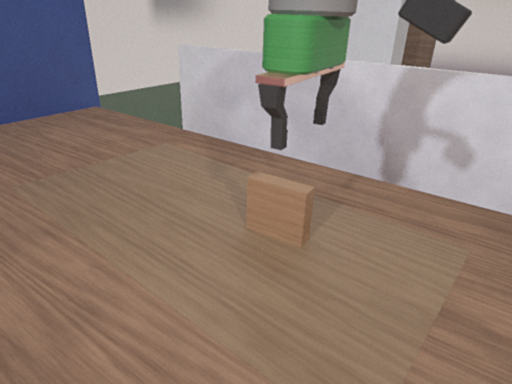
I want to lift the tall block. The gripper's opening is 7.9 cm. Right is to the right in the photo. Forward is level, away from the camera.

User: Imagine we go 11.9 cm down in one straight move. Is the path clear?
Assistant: No.
